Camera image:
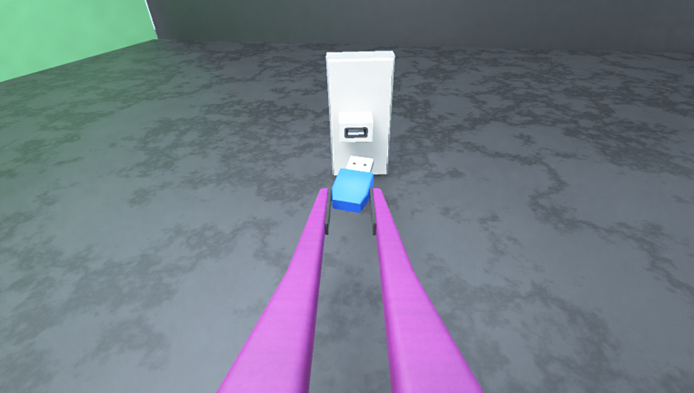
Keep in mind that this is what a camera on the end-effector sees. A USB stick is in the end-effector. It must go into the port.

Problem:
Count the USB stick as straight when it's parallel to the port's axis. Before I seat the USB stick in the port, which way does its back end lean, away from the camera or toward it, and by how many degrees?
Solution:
Away from the camera, by 8 degrees.

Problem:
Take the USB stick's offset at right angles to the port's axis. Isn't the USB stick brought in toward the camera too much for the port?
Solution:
Yes

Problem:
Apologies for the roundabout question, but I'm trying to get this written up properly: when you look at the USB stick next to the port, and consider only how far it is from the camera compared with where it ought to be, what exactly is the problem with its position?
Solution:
It's too close to the camera

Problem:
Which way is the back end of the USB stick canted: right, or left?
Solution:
It's canted left.

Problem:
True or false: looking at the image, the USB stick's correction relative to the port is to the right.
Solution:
False

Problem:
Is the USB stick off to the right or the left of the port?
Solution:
It's off to the right.

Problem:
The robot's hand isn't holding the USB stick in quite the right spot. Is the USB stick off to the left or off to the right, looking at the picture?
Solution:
It's off to the right.
